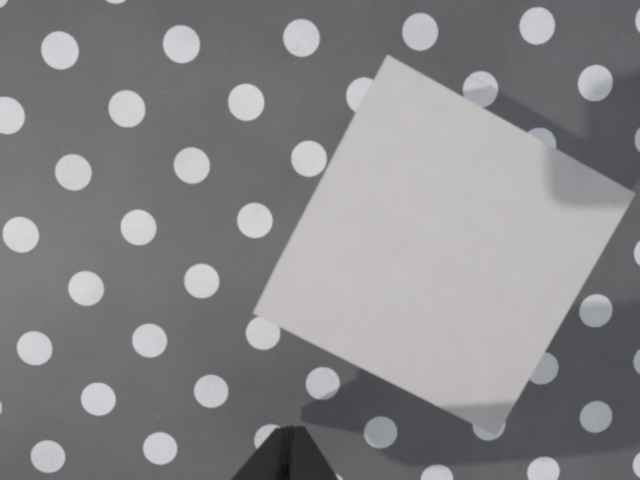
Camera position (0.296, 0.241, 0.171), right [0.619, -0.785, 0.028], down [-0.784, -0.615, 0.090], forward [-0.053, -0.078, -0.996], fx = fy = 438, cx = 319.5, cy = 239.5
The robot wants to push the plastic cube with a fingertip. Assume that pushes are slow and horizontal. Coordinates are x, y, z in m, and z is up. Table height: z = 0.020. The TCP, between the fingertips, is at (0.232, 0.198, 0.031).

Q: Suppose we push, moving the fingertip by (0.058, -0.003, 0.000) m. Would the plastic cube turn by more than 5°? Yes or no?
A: Yes

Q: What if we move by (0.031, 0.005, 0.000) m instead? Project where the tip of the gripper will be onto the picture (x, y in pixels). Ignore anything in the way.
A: (335, 351)
